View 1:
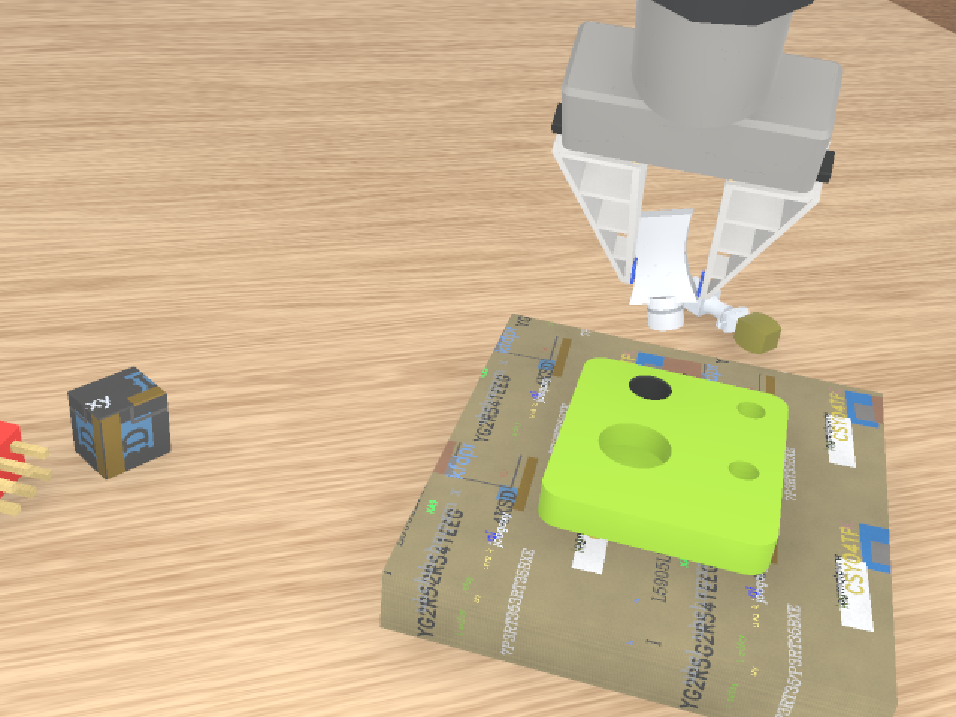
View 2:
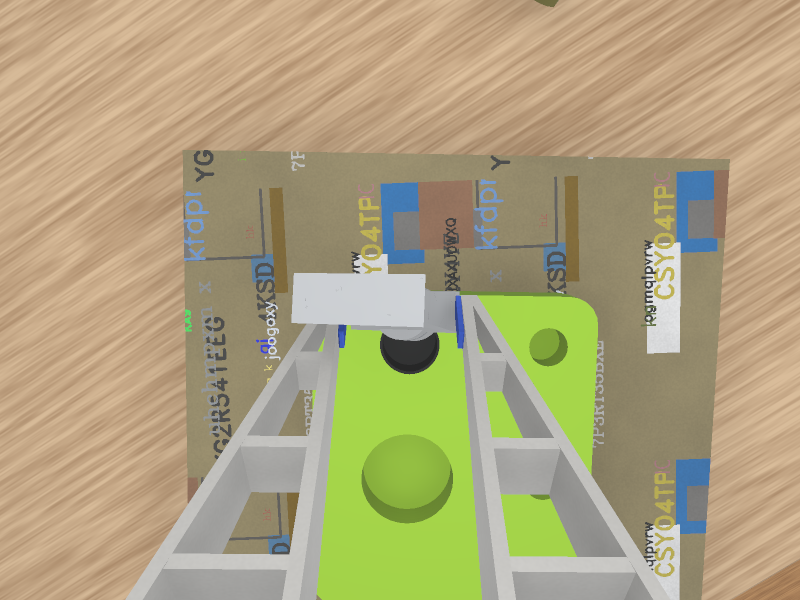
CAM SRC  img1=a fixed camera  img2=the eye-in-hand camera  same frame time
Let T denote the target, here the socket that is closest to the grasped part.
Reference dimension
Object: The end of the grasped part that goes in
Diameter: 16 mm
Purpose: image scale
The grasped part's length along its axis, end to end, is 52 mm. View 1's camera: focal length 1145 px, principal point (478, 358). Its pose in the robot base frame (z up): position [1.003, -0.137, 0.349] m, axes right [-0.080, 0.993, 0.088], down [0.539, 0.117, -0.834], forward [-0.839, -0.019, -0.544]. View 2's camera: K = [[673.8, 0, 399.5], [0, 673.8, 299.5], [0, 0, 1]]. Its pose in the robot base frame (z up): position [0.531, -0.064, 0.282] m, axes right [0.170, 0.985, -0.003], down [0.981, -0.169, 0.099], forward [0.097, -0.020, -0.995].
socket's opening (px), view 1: (650, 387)
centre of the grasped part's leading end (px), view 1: (666, 325)
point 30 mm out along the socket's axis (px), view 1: (661, 331)
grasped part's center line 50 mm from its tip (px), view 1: (658, 216)
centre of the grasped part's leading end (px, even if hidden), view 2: (415, 313)
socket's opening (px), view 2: (409, 344)
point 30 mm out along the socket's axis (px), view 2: (410, 362)
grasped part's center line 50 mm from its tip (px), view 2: (359, 299)
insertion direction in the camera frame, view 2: [0.00, -0.10, 1.00]
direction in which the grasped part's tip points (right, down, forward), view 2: [0.27, 0.08, 0.96]
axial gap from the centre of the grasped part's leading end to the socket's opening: 26.0 mm
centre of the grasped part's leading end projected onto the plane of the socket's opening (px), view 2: (413, 304)
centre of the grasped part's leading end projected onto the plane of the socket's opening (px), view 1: (656, 372)

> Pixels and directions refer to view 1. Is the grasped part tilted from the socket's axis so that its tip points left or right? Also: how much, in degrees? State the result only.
right, 15°

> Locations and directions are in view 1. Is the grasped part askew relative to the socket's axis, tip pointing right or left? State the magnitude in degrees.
right, 15°

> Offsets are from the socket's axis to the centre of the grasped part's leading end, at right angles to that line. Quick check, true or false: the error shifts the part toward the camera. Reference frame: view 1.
False

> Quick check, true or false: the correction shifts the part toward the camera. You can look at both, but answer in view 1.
True

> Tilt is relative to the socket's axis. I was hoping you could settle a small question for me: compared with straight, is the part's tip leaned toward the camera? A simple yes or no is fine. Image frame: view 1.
Yes

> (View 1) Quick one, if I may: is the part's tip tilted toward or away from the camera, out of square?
Toward

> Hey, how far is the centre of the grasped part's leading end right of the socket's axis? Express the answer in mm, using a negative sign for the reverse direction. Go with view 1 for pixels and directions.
1.4

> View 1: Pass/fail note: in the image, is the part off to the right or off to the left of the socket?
Off to the right
